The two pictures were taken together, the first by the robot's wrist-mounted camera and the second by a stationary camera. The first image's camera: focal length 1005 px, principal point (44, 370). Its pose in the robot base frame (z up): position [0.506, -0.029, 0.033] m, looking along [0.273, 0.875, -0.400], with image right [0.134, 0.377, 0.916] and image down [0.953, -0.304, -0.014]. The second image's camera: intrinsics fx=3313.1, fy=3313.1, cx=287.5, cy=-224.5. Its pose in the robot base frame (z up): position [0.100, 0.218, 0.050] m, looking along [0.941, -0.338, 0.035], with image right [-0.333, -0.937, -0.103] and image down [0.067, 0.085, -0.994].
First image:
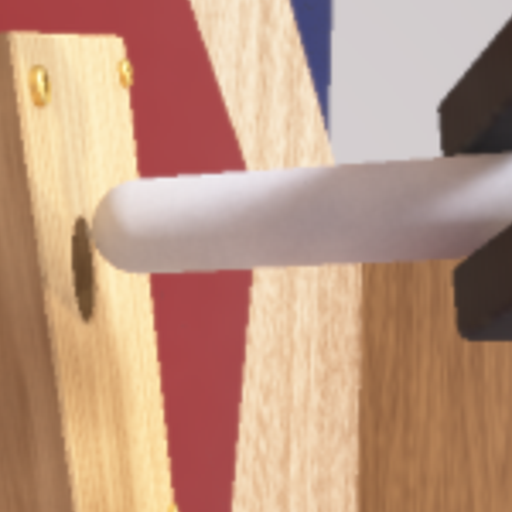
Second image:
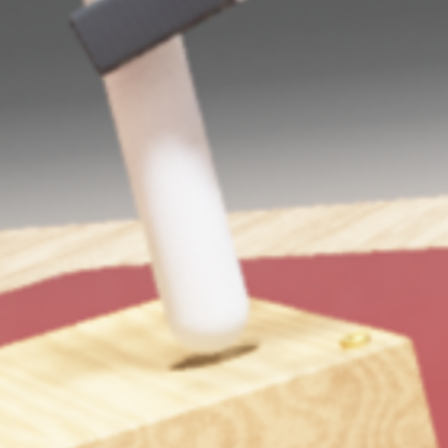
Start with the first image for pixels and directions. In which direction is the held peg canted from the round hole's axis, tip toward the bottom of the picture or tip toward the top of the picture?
up

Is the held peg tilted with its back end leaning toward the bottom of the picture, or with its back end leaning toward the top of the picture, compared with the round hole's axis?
down
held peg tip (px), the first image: (93, 229)
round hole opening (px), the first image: (85, 271)
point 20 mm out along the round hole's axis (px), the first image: (253, 256)
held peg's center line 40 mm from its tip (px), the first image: (448, 208)
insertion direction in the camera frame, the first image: [-0.96, 0.06, 0.27]
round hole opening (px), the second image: (214, 355)
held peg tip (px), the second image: (216, 350)
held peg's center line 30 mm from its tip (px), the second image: (161, 132)
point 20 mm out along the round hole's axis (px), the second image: (178, 211)
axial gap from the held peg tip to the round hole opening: 1.4 mm
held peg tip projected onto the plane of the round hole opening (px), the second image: (219, 361)
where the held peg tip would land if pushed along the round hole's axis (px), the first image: (82, 231)
